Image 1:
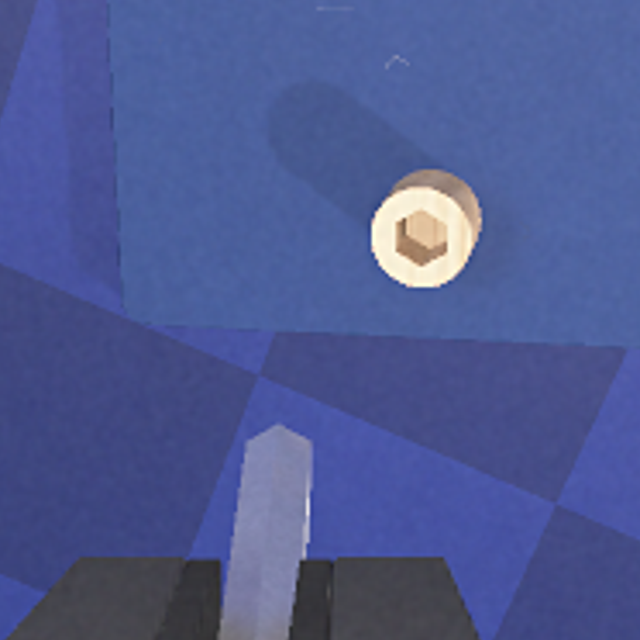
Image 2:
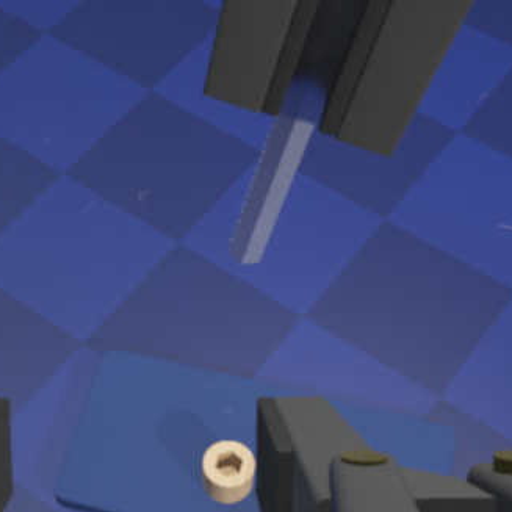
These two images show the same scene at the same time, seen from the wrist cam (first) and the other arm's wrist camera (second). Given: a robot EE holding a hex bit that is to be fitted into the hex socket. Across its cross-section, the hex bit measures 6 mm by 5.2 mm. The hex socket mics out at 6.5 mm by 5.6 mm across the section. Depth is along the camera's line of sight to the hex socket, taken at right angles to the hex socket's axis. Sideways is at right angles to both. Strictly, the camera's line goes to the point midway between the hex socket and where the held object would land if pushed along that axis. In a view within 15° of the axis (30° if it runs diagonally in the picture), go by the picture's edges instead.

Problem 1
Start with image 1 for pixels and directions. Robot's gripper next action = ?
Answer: Swing the hex bit's tail end 8° left and 6° away from the camera, pivoting on its tip. Move the hex bit 1.4 mm right and 0.6 mm away from the camera. Then slide it straight in.

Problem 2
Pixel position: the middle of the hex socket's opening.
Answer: (421, 238)

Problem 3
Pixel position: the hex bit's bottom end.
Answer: (279, 457)

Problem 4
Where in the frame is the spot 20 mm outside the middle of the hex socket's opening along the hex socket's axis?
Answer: (391, 291)

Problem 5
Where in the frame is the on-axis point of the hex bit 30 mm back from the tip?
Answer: (264, 599)

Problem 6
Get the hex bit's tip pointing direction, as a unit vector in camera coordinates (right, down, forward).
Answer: [0.00, -0.39, 0.92]

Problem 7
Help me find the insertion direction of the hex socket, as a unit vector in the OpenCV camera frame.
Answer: [0.17, -0.41, 0.90]

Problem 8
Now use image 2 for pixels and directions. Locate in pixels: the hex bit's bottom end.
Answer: (244, 251)

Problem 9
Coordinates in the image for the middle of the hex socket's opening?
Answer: (228, 463)

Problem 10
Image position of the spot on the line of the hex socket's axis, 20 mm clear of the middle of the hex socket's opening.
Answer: (233, 418)

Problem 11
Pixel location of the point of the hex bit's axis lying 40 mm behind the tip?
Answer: (317, 61)

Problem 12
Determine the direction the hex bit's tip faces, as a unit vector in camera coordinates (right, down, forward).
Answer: [-0.18, 0.47, 0.87]

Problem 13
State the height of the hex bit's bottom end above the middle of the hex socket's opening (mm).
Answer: 71.3 mm

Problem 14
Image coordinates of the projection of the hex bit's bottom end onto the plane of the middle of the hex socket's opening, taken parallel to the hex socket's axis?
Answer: (226, 457)

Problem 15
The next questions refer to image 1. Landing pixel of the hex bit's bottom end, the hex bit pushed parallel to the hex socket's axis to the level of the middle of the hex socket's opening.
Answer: (412, 226)
